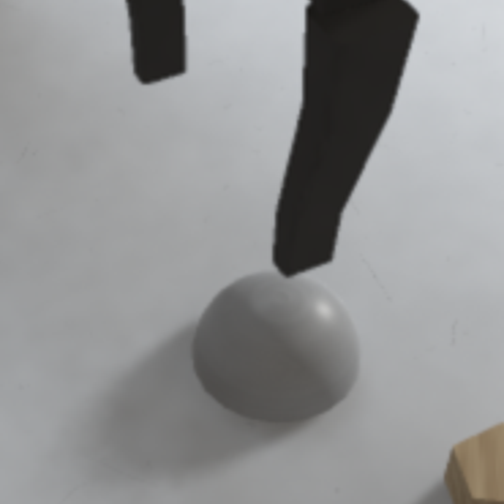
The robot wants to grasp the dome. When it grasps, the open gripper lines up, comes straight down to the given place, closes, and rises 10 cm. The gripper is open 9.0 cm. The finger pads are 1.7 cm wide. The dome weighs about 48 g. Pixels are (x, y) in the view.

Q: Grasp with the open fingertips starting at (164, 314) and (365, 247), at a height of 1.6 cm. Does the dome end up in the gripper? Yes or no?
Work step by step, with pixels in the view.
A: Way in: clear.
The fingers overlap it by 1.4 cm from their tips.
They meet a corner or a slope.
That's too steep for friction to hold.
Answer: No
